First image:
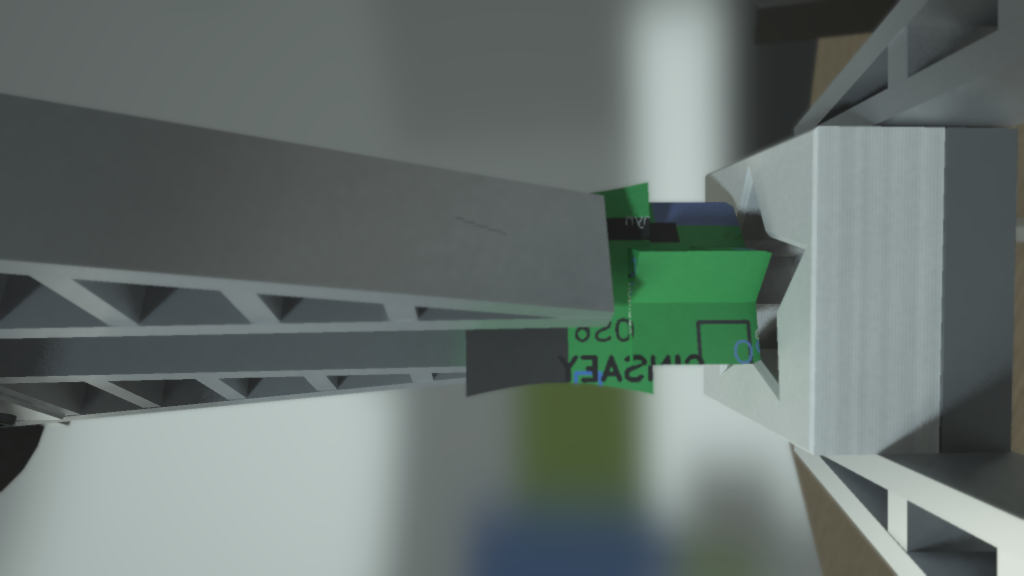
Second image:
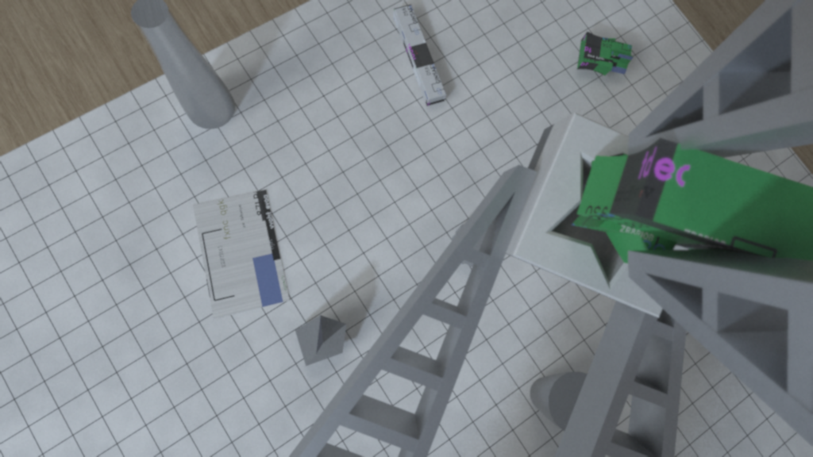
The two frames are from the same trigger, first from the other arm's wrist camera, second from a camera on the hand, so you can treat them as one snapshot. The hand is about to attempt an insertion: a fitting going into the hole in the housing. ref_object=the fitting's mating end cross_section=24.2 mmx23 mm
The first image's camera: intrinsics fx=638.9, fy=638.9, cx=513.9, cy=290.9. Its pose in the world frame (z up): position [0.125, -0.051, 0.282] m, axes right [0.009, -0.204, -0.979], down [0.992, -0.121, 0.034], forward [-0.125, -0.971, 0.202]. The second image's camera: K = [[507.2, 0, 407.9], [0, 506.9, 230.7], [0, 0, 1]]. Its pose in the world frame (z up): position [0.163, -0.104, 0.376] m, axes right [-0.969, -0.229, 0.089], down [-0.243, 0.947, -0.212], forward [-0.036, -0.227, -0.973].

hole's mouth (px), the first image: [747, 288]
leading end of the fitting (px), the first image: [736, 289]
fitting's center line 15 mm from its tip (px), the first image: [632, 290]
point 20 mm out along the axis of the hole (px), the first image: [605, 288]
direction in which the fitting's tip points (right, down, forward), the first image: [1.00, -0.01, 0.06]
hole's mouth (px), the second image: [617, 215]
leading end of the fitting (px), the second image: [622, 206]
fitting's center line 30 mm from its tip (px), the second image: [701, 205]
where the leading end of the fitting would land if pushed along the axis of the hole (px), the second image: [620, 206]
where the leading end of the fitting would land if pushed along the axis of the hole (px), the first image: [740, 289]
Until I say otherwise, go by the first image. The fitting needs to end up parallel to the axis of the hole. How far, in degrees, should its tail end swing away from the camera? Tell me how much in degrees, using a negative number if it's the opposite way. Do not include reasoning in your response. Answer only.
0
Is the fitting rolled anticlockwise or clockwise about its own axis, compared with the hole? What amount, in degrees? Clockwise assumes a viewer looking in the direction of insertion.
anticlockwise, 6°
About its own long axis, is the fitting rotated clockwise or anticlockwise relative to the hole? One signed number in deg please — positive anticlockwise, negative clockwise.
6
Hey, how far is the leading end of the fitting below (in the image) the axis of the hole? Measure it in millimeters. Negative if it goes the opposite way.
0.2
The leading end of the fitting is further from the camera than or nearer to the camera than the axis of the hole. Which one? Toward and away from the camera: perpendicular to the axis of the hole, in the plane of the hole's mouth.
further
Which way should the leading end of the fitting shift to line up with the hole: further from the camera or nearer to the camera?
nearer
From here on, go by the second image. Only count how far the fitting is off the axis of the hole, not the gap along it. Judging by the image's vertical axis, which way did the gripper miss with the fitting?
Up
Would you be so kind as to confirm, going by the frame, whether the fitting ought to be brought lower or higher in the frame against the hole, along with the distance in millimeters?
Lower, 2.1 mm
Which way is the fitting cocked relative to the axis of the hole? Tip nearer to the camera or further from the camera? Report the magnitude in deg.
0°
